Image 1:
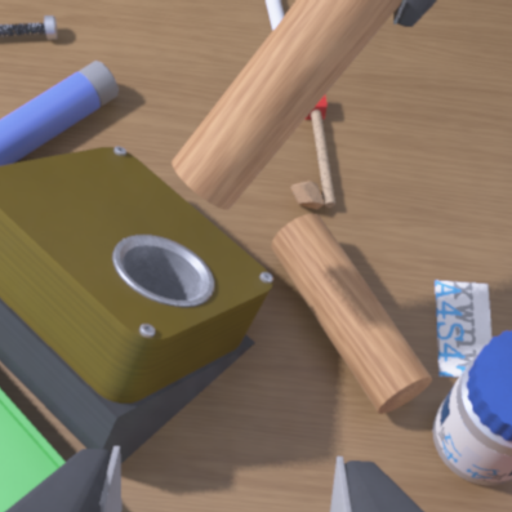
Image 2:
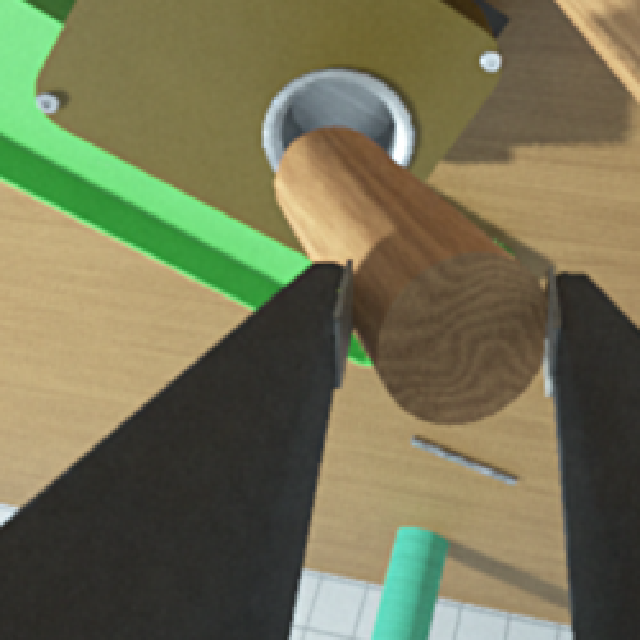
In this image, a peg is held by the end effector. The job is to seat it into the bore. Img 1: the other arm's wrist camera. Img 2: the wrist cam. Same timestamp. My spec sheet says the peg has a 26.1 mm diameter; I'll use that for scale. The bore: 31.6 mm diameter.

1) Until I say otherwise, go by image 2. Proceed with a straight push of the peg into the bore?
Not yet. Swing the peg's rear end 14° left and 12° away from the camera, pivoting on its tip. Shift the peg 0.0048 m away from the camera. Then guide it straight in.
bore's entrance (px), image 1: (165, 268)
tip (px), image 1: (201, 184)
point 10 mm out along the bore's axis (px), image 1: (174, 247)
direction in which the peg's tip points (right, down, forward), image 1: [-0.64, 0.67, 0.39]
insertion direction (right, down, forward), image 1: [-0.41, 0.68, 0.61]
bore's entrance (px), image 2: (339, 139)
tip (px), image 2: (332, 181)
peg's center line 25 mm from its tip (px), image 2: (358, 212)
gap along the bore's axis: 0.0361 m
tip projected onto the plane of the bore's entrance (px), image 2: (339, 123)
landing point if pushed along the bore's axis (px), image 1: (167, 261)
